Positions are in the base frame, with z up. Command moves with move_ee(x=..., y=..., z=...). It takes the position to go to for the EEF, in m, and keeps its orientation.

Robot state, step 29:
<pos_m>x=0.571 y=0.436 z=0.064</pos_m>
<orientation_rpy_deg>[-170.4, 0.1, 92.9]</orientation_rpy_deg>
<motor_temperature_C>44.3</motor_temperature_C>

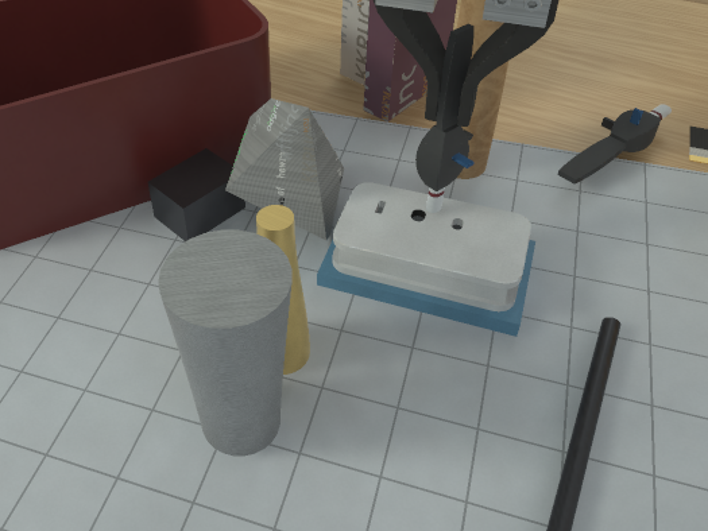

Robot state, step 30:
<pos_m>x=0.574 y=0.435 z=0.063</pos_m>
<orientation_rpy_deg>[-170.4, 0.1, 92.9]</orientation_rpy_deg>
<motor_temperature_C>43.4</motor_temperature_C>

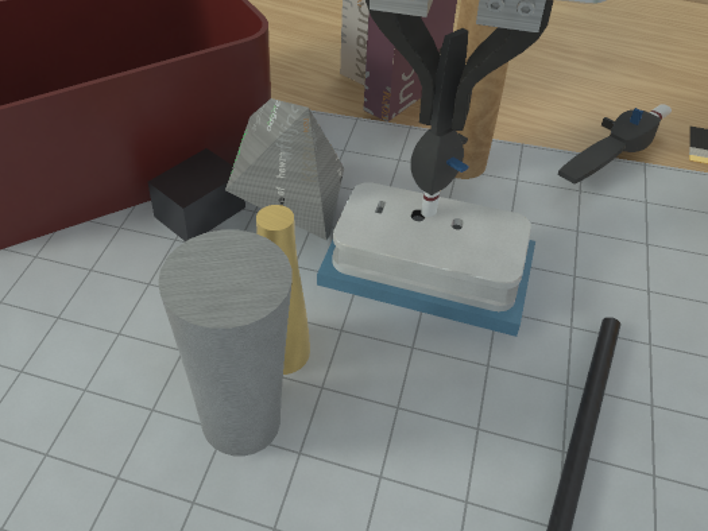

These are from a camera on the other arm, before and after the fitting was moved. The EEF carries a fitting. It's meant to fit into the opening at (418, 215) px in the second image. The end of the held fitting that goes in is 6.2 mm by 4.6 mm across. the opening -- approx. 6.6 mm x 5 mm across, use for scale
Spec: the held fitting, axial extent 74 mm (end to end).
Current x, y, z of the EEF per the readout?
x=0.574 y=0.435 z=0.063
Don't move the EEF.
move_ee(x=0.574, y=0.435, z=0.063)
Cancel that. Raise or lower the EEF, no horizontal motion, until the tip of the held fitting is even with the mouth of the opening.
move_ee(x=0.574, y=0.435, z=0.062)
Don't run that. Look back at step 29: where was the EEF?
x=0.571 y=0.436 z=0.064
